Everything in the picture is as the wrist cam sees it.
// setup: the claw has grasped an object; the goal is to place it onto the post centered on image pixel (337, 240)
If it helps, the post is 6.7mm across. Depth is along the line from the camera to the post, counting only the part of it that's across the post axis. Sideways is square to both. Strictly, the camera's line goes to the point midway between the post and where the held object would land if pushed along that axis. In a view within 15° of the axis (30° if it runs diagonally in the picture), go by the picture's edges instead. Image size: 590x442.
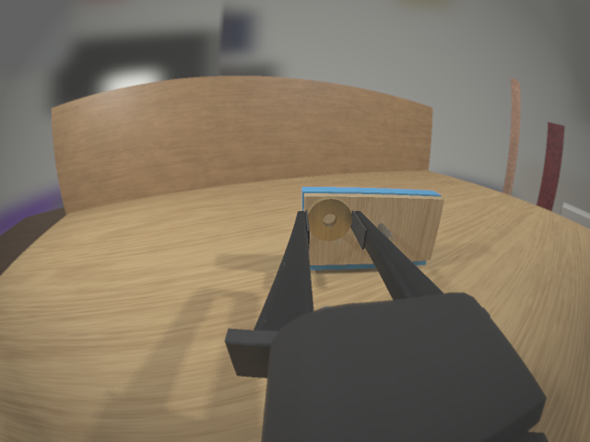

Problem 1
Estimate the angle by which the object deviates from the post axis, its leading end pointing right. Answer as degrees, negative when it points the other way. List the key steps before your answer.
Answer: Leading end at [328, 217]
10 mm back along its center line: [330, 222]
If it were straight, that would be at [330, 222]
The difference has a component of 0.0 px right
At about 1.38 px/mm, that's 0.0 / 1.38 = 0.0 mm
Its rear end leans asin(0.0 / 10) = 0° that way
So: 0
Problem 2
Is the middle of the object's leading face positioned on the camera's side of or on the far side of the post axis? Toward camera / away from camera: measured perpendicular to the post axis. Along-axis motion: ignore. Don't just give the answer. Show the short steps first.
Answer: Leading end at [328, 217], post at [337, 240]
Gap along the axis ≈ 6.9 mm
Pushed straight on, it lands at [327, 214]
Its miss has a component of 28.1 px towards the camera
Scale that way ≈ 1.11 px/mm
Offset = 28.1 / 1.11 = 25.3 mm
So: camera's side
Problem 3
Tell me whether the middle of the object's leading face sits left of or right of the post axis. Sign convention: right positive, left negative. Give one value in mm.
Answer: -0.4
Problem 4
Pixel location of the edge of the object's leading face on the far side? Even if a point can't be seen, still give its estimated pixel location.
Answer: [335, 235]
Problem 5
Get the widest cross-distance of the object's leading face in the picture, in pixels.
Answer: 43 px
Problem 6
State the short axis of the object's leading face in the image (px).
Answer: 40 px
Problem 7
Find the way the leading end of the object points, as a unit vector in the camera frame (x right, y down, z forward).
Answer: [0.01, -0.37, 0.93]
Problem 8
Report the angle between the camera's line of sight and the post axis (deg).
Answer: 28°
